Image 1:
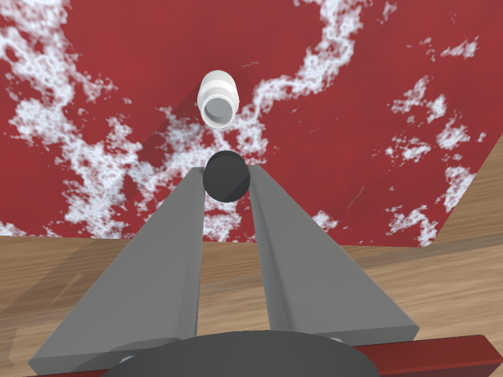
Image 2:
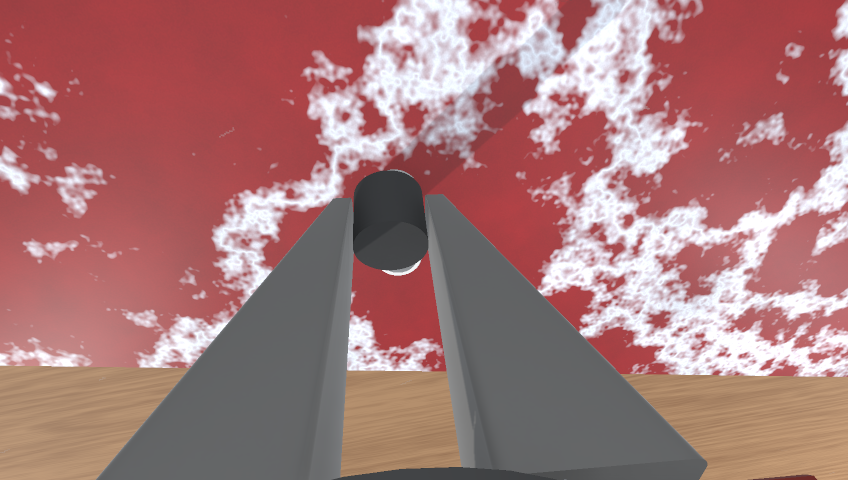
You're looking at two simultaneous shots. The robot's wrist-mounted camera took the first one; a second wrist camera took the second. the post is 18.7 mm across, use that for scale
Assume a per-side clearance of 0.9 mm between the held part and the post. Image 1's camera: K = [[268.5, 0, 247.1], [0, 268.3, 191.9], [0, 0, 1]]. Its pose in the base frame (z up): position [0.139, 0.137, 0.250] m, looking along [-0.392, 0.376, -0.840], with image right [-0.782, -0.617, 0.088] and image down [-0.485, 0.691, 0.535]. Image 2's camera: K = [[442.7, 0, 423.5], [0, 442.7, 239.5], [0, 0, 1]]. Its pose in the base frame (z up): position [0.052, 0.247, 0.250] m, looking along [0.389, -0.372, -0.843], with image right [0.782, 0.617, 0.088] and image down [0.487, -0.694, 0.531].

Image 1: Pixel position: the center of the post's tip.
[218, 112]
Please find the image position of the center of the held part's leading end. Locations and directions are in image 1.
[226, 170]
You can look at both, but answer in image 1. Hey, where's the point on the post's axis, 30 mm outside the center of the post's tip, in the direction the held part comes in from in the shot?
[218, 131]
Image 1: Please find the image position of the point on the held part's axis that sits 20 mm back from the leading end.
[226, 178]
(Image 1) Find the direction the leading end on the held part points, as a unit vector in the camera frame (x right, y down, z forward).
[-0.08, -0.27, 0.96]
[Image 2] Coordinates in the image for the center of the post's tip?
[398, 257]
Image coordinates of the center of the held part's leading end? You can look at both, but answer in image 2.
[388, 196]
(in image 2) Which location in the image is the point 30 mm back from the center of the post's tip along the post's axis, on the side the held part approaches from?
[402, 306]
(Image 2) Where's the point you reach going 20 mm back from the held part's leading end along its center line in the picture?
[390, 239]
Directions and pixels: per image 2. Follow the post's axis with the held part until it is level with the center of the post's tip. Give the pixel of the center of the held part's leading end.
[387, 186]
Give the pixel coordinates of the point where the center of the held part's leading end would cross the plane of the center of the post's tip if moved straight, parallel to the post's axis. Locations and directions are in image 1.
[226, 164]
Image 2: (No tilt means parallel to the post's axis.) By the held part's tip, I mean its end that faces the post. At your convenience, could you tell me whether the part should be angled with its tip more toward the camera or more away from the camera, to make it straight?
Away
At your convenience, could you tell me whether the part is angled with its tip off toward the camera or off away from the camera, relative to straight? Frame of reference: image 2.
Toward
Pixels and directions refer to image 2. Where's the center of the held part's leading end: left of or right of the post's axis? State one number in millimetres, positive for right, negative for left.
-2.5
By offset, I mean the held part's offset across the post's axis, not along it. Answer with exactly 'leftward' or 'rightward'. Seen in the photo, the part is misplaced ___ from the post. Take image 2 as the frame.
leftward
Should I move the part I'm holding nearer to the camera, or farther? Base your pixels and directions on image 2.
I should move it farther.
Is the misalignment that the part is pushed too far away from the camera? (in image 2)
No
